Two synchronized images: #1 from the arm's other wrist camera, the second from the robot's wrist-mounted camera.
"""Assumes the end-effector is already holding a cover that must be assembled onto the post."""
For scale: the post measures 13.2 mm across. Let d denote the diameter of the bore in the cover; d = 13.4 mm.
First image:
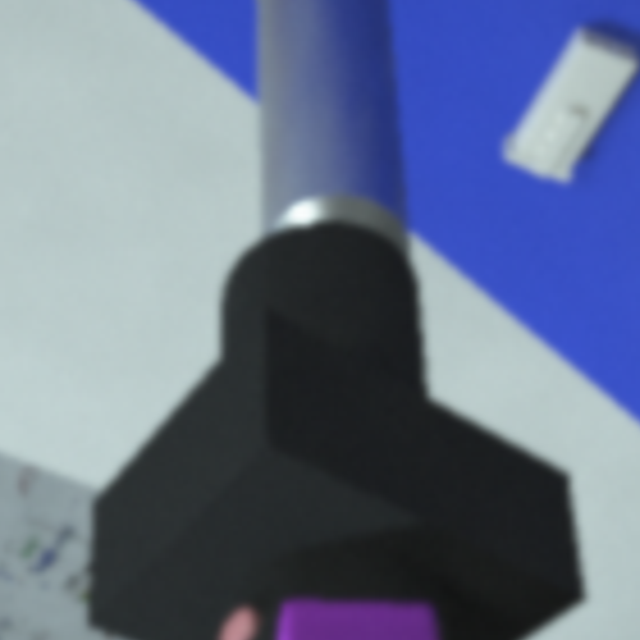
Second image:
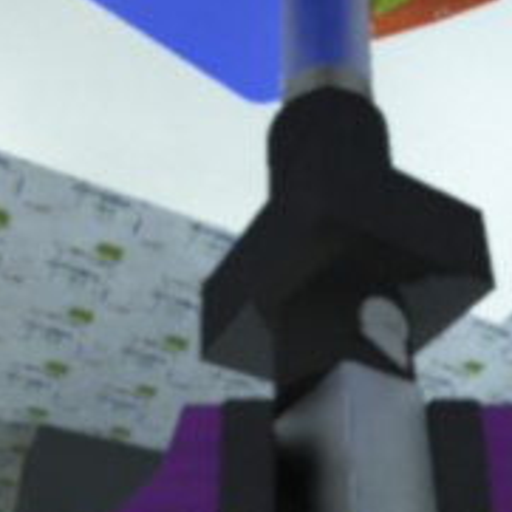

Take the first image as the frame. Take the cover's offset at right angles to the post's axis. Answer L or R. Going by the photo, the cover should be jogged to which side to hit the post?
R
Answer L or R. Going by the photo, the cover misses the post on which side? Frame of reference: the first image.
L
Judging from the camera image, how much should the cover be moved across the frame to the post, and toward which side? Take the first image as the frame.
1.5 mm toward the right
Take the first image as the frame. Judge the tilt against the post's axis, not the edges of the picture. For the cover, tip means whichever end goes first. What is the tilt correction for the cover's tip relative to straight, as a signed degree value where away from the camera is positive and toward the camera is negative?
+2°
